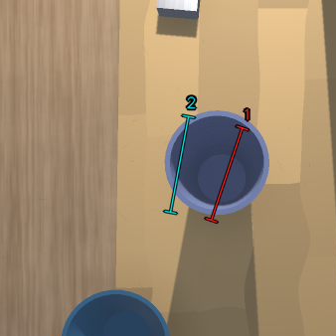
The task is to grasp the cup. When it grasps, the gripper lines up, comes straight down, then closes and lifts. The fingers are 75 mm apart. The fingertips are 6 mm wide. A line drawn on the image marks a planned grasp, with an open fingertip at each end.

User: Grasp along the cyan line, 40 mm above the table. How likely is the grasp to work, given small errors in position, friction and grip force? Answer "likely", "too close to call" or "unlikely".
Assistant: unlikely
